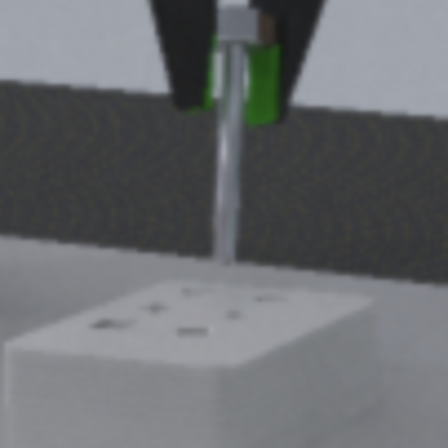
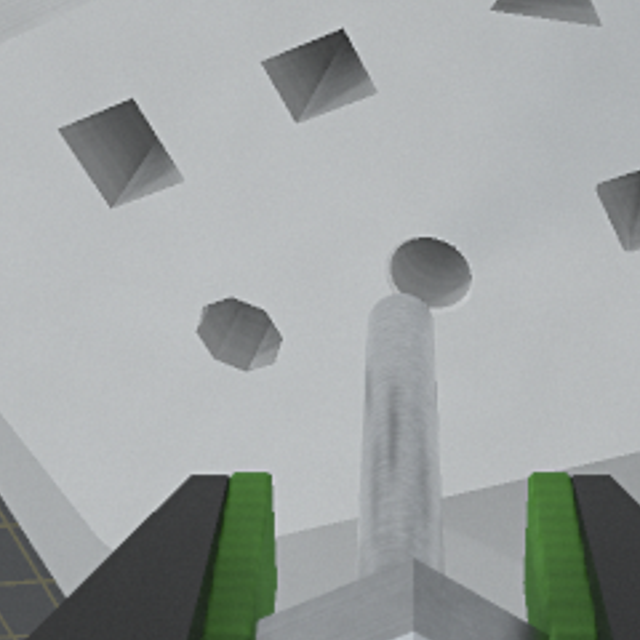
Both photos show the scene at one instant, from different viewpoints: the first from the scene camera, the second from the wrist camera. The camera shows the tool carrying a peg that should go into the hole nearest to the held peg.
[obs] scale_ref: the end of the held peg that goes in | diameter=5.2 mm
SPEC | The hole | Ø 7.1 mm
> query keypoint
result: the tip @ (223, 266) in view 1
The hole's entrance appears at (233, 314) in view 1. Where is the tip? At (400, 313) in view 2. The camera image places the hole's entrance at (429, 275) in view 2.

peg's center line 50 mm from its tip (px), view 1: (234, 43)
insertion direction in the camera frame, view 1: [-0.01, 0.98, 0.20]
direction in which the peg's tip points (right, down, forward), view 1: [-0.04, 0.99, -0.12]
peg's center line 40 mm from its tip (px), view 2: (400, 595)
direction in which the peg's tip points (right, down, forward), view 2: [0.00, -0.54, 0.84]
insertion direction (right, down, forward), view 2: [0.24, -0.69, 0.69]
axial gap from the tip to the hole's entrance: 0.010 m
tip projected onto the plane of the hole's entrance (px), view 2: (429, 241)
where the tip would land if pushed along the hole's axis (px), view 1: (224, 312)

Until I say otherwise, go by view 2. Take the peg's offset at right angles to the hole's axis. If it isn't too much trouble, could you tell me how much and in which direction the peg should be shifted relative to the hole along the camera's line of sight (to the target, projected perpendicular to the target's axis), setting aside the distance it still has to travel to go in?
3 mm away from the camera

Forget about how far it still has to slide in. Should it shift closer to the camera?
No

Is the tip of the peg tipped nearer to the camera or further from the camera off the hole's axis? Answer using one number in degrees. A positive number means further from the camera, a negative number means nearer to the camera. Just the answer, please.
16

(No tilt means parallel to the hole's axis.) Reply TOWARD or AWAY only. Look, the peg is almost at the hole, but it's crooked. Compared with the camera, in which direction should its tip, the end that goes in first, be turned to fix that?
TOWARD
